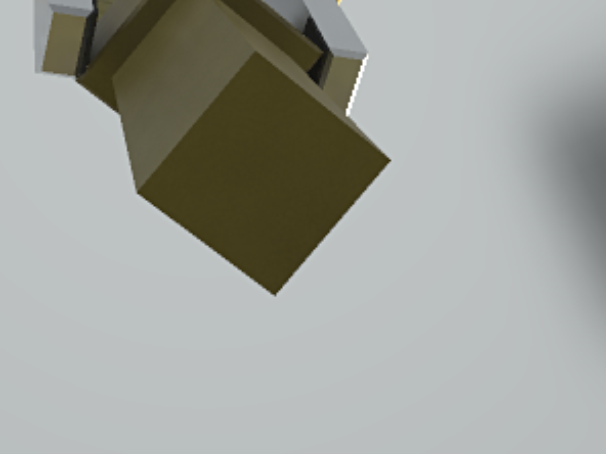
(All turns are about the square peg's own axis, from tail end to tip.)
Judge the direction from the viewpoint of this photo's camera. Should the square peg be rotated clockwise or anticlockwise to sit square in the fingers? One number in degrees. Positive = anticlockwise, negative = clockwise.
29

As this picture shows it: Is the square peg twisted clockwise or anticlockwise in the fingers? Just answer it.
Clockwise

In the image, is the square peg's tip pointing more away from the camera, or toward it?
Toward
